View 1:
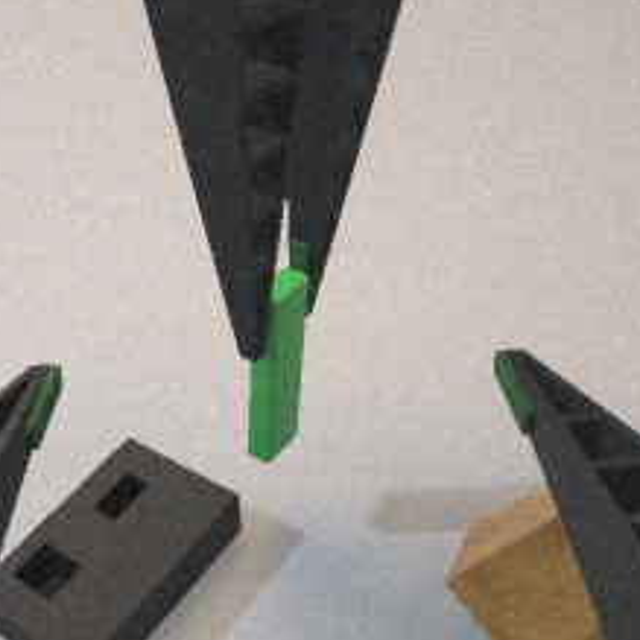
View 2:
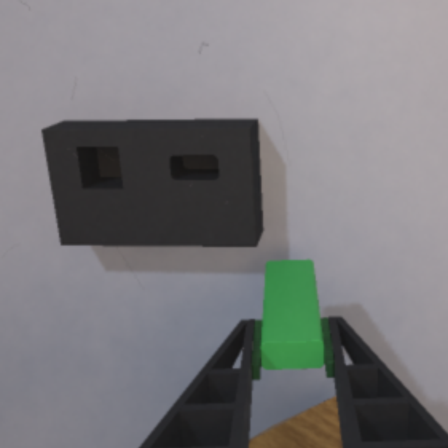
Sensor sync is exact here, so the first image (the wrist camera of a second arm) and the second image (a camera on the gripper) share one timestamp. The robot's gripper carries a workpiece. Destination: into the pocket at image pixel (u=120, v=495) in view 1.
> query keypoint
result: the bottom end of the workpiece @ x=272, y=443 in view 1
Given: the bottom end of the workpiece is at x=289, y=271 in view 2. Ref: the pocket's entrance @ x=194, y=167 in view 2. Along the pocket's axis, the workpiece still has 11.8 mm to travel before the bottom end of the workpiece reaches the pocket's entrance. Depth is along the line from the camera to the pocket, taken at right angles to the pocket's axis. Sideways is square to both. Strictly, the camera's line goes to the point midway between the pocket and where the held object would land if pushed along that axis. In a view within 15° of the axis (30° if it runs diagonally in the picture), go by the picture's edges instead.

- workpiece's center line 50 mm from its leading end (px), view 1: x=280, y=294
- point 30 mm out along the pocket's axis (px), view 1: x=105, y=424
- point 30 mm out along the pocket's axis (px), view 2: x=168, y=193
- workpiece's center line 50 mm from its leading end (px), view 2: x=292, y=349
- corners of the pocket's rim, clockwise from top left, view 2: x=168, y=155, x=217, y=154, x=219, y=180, x=171, y=180
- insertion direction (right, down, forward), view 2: [0.09, -0.36, 0.93]
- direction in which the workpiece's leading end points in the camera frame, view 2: [-0.02, -0.36, 0.93]
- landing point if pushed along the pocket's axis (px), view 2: x=293, y=257
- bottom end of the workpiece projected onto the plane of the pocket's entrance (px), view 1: x=273, y=470
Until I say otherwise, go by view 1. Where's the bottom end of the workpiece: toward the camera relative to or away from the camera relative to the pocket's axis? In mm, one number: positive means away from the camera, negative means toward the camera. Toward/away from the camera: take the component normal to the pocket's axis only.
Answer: 2
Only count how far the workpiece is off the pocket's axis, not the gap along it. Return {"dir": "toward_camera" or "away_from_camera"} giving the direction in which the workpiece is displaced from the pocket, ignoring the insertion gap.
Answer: {"dir": "away_from_camera"}
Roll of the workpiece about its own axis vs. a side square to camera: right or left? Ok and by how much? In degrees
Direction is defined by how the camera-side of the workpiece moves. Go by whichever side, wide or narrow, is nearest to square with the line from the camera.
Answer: left, 31 deg
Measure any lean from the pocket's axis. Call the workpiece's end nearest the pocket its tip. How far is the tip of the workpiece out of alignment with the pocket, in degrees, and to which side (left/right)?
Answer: 4 degrees, left
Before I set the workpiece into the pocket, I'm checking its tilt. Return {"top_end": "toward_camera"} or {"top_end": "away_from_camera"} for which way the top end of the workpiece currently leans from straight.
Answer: {"top_end": "away_from_camera"}
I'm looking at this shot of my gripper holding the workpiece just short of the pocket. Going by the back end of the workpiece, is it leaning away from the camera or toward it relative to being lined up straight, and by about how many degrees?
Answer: Away from the camera, 5°
